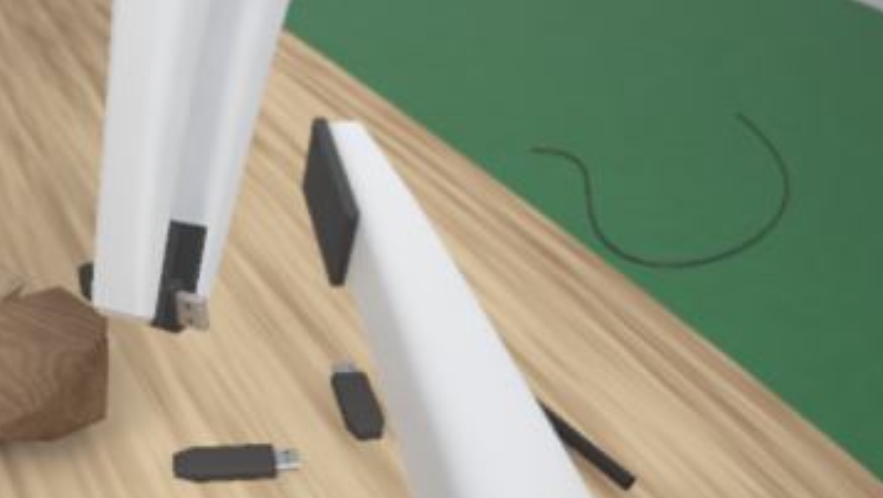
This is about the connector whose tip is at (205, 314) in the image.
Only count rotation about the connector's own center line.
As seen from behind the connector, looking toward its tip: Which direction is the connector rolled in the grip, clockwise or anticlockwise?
Clockwise
